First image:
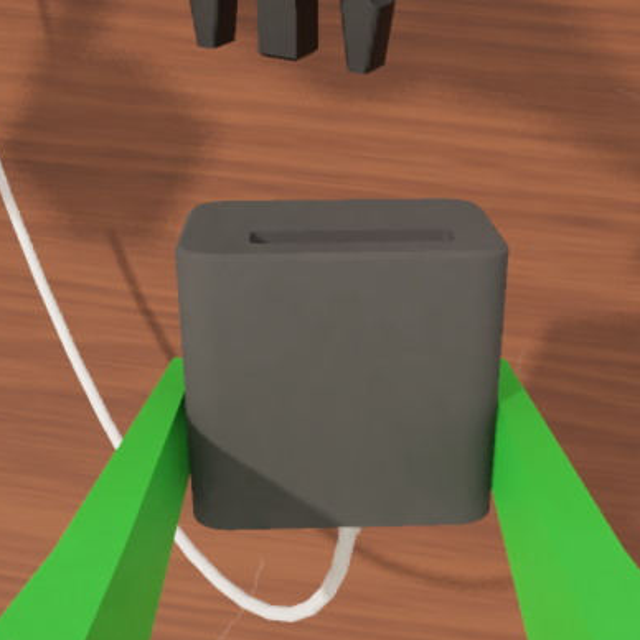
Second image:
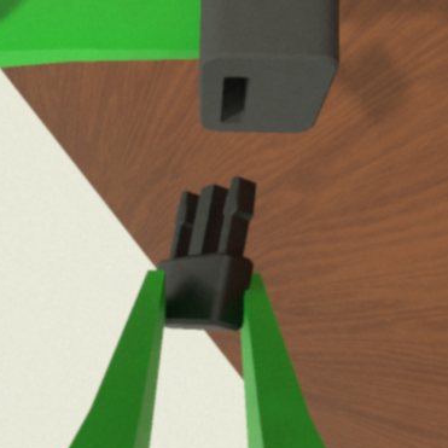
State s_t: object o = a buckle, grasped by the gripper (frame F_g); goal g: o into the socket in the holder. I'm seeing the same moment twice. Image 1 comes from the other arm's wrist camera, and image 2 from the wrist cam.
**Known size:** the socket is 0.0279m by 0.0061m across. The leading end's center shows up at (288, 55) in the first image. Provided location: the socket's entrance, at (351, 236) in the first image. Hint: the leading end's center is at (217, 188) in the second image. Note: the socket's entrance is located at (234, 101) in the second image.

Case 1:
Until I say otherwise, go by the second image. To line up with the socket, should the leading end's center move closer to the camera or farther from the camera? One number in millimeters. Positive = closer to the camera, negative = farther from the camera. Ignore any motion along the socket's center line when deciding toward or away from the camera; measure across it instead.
-8.2

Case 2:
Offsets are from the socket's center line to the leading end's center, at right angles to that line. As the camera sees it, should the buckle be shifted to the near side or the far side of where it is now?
the far side

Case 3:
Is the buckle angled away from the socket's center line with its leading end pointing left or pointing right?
right

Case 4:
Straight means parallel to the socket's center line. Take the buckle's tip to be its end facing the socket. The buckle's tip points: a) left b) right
b

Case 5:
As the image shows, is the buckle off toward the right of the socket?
No

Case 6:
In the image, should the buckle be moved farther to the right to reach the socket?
Yes

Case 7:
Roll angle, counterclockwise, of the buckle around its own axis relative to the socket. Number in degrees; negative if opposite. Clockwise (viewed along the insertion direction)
-31.8

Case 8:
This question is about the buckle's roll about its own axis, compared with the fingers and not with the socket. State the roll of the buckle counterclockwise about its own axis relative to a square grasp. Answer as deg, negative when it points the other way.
-31.8
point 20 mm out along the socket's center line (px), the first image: (352, 84)
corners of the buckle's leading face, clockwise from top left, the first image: (195, 46), (219, 37), (386, 64), (365, 74)
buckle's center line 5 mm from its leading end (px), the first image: (287, 12)
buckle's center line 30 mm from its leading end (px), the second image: (192, 317)
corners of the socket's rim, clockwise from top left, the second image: (223, 76), (250, 77), (243, 123), (220, 122)
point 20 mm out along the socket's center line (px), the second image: (232, 181)
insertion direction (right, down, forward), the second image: [0.03, -0.99, 0.14]
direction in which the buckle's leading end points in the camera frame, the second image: [0.19, -0.97, 0.14]
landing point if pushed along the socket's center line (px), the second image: (220, 87)
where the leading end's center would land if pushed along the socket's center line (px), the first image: (292, 244)

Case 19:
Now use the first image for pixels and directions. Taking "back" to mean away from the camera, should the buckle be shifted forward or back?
back
